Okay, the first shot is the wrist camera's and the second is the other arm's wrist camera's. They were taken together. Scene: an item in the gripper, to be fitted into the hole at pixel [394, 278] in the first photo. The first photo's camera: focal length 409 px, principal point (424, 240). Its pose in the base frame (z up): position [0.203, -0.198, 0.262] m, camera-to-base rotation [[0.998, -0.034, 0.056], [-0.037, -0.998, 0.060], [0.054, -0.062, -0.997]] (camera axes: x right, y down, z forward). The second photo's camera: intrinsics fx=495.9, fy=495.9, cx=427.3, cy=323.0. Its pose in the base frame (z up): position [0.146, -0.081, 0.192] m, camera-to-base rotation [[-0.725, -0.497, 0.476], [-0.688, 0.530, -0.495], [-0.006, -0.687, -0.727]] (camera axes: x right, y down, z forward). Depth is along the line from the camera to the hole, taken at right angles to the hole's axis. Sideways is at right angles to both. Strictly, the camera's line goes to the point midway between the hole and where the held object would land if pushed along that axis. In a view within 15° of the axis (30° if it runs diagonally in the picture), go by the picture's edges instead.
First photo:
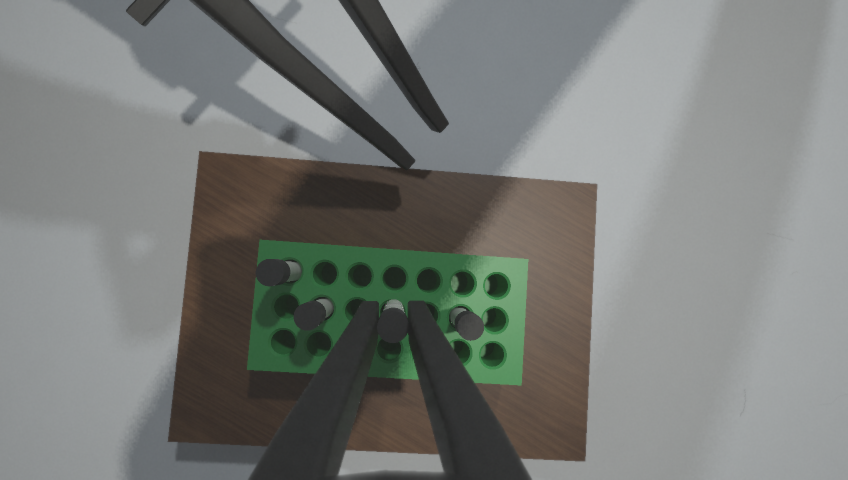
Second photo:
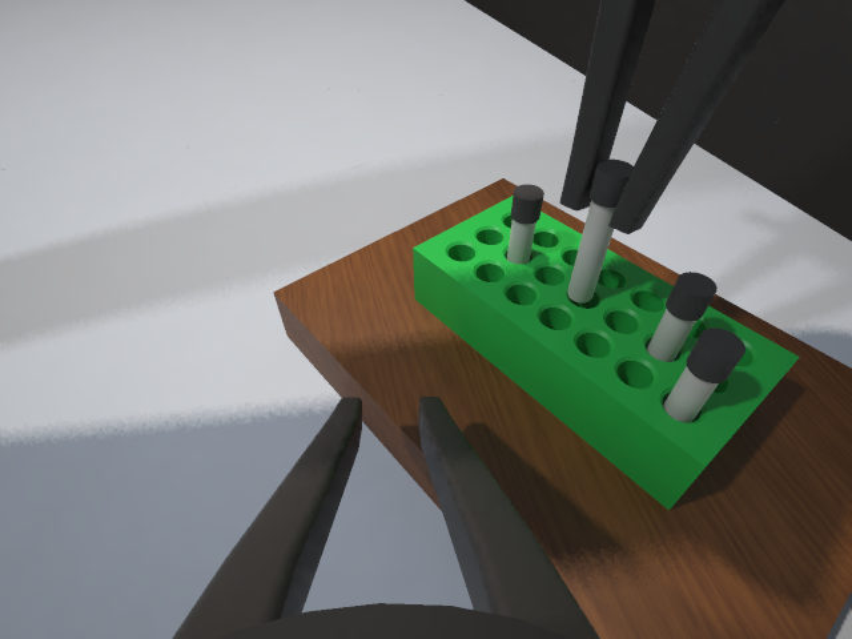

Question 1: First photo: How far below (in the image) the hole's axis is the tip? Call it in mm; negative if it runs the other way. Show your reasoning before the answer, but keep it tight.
Tip at (393, 308), hole at (394, 278)
Gap along the axis ≈ 1.1 mm
Pushed straight in, it lands at (393, 308)
Its miss has a component of 29.9 px toward the bottom of the picture
Scale that way ≈ 2.07 px/mm
Offset = 29.9 / 2.07 = 14.4 mm
=> 14.4

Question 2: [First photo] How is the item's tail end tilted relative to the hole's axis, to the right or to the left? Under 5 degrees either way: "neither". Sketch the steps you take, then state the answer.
Tip at (393, 308)
50 mm back along its center line: (393, 326)
If it were straight, that would be at (391, 323)
The difference has a component of 1.9 px to the right
At about 2.78 px/mm, that's 1.9 / 2.78 = 0.7 mm
Its tail end leans asin(0.7 / 50) = 1° that way, so its tip points to the left
=> neither
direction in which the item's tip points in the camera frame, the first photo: [-0.07, 0.04, 1.00]
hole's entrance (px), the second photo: (556, 316)
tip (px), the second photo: (579, 295)
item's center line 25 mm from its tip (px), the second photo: (595, 241)
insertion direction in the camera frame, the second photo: [0.01, 0.69, 0.73]
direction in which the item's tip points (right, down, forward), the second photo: [0.00, 0.70, 0.71]
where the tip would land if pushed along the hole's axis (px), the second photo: (579, 297)

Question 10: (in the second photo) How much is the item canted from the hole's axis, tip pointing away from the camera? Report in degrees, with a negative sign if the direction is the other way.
-1
